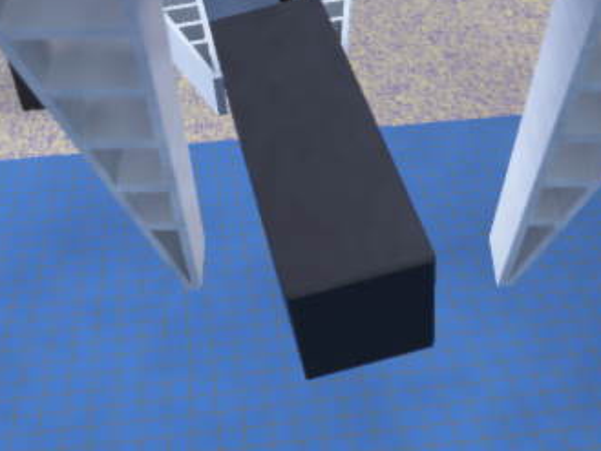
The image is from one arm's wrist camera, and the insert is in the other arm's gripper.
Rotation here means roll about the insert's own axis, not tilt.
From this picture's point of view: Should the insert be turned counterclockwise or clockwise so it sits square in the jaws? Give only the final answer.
Clockwise
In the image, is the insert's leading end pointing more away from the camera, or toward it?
Toward
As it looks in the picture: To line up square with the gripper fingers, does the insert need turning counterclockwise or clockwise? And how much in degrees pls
Clockwise, 5°
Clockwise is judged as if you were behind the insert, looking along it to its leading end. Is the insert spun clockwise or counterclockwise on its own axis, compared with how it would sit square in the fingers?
Clockwise
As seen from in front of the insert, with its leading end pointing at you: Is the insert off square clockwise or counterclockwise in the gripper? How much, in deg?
Counterclockwise, 5°
